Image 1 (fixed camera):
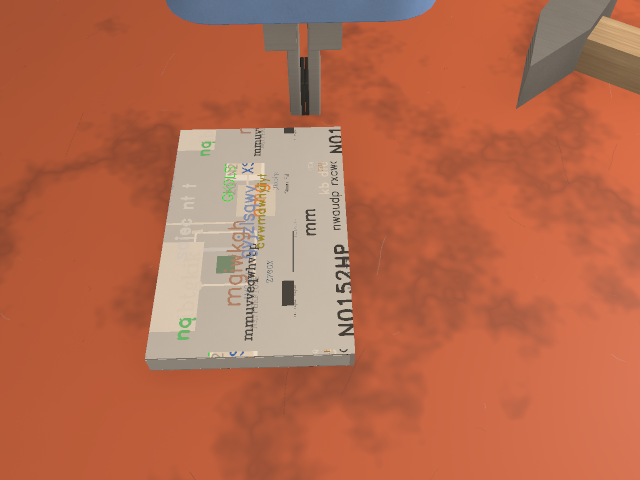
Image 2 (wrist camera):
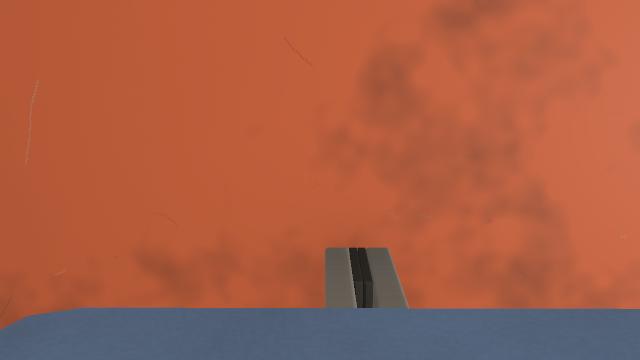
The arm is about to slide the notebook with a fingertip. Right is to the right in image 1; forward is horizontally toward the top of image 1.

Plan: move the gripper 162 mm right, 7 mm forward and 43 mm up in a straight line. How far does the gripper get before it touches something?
All the way
